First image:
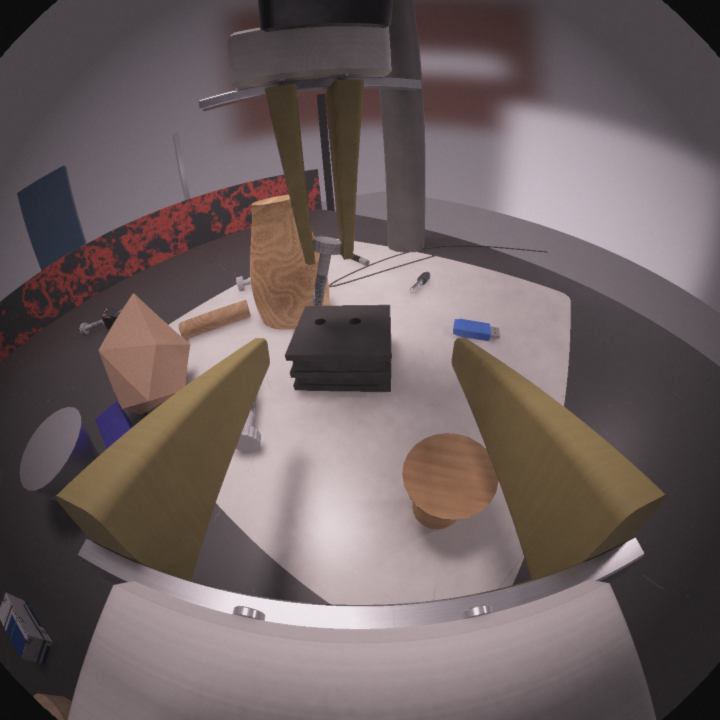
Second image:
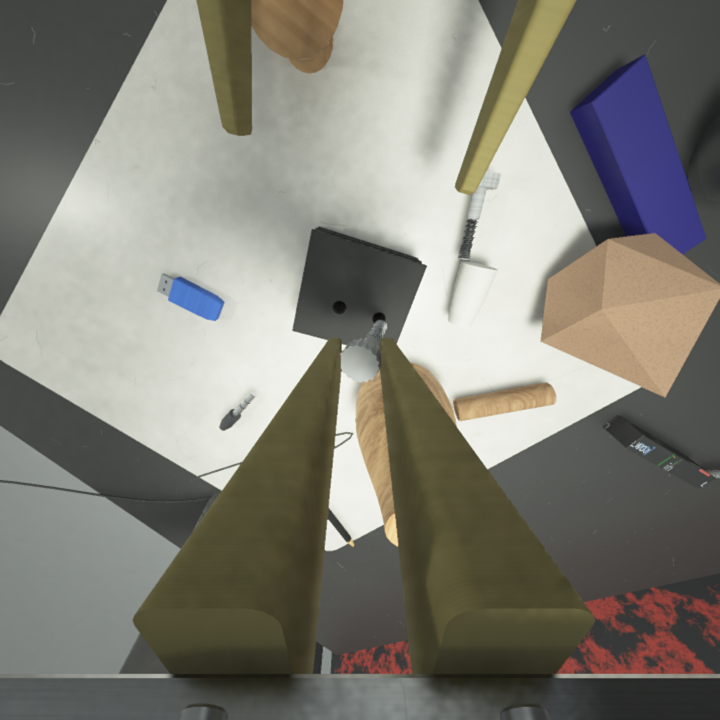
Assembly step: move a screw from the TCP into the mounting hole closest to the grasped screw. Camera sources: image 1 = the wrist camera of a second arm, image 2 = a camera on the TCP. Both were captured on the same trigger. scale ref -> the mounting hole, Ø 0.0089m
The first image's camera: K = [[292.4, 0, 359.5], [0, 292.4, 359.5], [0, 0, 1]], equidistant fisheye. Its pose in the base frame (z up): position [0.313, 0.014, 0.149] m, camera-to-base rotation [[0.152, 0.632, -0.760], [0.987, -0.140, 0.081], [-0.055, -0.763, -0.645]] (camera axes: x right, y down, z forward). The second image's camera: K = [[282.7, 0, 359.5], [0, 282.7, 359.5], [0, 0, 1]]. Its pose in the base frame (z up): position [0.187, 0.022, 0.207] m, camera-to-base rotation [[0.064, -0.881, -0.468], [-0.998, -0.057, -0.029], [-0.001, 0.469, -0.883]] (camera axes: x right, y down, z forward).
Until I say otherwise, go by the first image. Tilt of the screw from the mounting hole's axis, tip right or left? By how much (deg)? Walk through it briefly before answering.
Tip at [317, 304]
30 mm back along its center line: [323, 265]
If it were straight, that would be at [311, 265]
The difference has a component of 12.1 px right
At about 1.49 px/mm, that's 12.1 / 1.49 = 8.1 mm
Its back end leans asin(8.1 / 30) = 16° that way, so its tip points left
Final answer: Left, 16°
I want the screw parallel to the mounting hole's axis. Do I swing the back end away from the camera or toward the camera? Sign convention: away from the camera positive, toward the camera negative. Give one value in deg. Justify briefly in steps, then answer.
Tip at [317, 304]
30 mm back along its center line: [323, 265]
If it were straight, that would be at [311, 265]
The difference has a component of 0.4 px away from the camera
At about 0.52 px/mm, that's 0.4 / 0.52 = 0.8 mm
Its back end leans asin(0.8 / 30) = 2° that way, so its tip points toward the camera
Final answer: -2
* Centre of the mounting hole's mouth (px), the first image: [320, 321]
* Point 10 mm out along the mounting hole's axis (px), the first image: [318, 310]
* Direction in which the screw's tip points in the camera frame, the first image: [-0.21, 0.79, 0.57]
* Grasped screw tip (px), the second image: [380, 326]
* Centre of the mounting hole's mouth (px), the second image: [379, 318]
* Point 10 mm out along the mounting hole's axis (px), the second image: [380, 324]
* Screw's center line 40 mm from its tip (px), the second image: [363, 356]
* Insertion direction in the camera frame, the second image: [0.00, -0.47, 0.88]
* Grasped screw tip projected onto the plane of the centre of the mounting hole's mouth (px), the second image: [379, 317]
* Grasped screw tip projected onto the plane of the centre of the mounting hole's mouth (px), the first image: [320, 322]
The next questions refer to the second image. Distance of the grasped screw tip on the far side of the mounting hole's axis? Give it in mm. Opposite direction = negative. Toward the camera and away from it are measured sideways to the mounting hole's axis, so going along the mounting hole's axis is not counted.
-1.0
